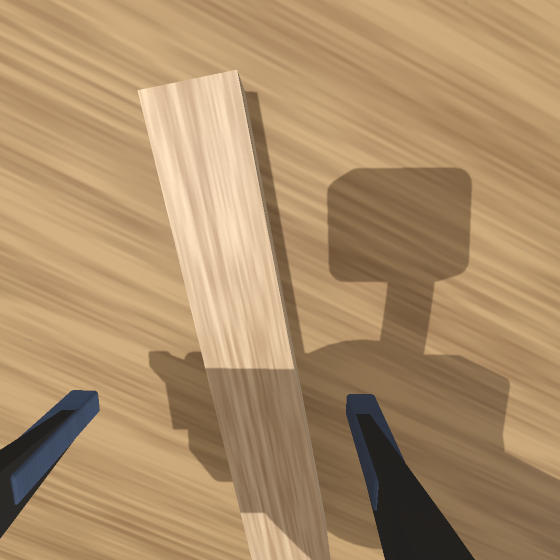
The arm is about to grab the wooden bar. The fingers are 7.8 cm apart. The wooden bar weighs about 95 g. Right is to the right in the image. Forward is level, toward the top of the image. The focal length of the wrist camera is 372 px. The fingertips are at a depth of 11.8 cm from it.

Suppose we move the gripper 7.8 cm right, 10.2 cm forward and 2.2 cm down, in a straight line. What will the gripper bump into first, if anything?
Nothing

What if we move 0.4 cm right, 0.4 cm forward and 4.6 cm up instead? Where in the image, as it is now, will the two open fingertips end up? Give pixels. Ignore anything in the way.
(1, 508) and (407, 515)

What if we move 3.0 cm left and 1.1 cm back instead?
(9, 430) and (250, 433)

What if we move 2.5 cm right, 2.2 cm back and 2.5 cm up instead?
(156, 527) and (453, 532)

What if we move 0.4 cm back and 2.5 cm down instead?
(132, 376) and (335, 379)
